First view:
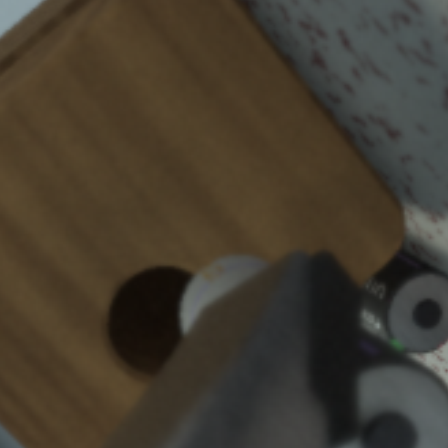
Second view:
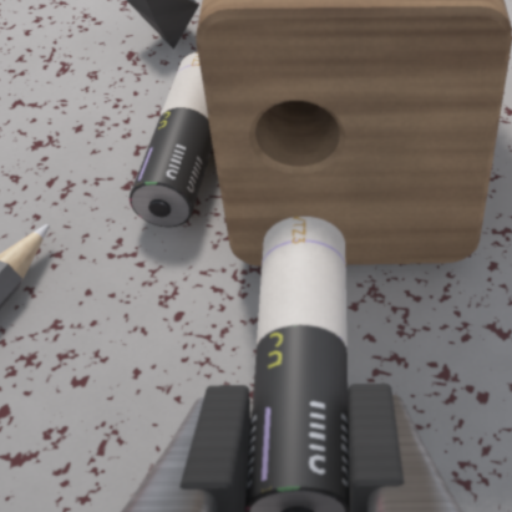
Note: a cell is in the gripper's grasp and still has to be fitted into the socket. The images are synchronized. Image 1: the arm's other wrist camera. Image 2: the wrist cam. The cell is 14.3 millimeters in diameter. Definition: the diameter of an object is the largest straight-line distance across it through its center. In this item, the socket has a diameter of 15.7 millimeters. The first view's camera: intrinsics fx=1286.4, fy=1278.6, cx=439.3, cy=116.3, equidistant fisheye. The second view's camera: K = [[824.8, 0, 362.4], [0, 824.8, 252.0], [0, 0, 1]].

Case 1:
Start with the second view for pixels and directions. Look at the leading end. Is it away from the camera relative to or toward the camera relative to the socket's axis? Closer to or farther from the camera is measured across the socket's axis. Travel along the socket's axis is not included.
Away

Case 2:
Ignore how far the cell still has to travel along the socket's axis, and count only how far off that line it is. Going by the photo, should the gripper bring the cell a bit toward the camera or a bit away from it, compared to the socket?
A bit toward the camera, 7.6 mm.

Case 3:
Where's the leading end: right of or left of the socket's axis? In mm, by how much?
Right, 1.8 mm

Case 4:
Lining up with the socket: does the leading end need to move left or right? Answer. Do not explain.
Left
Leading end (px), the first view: x=236, y=311
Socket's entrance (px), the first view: x=164, y=323
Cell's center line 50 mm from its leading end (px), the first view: x=386, y=437
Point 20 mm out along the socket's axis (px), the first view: x=198, y=361
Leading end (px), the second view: x=304, y=243
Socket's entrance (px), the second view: x=297, y=138
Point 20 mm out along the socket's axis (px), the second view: x=294, y=214
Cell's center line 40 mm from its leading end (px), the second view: x=299, y=447
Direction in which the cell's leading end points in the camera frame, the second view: [-0.03, -0.74, 0.67]
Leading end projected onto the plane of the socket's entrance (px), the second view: x=306, y=169
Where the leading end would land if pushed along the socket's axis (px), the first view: x=200, y=279
